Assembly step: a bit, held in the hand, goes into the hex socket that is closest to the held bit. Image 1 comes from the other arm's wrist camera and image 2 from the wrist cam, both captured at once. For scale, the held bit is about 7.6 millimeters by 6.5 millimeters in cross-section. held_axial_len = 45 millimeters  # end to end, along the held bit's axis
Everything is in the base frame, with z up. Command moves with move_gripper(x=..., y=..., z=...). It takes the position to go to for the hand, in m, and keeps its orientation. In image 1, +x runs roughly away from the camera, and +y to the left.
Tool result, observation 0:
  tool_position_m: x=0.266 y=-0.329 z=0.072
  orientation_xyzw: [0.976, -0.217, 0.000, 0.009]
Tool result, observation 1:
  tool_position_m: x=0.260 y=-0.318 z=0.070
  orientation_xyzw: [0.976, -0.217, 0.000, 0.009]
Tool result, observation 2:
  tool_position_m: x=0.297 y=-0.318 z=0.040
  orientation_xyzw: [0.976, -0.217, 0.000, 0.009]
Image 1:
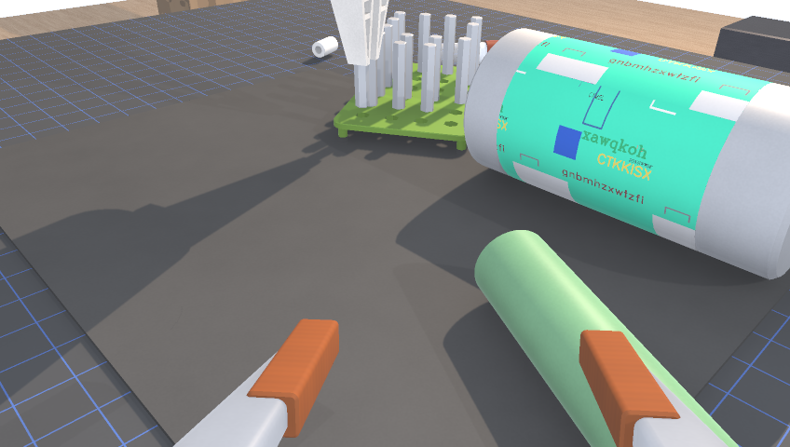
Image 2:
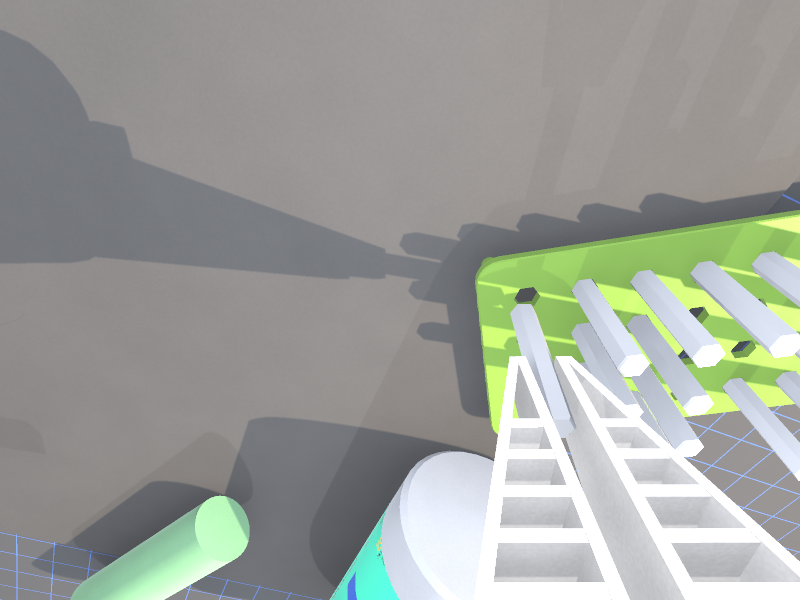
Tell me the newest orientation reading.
[0.976, -0.217, 0.000, 0.009]

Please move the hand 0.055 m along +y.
move_gripper(x=0.297, y=-0.263, z=0.040)

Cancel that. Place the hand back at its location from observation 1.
move_gripper(x=0.260, y=-0.318, z=0.070)
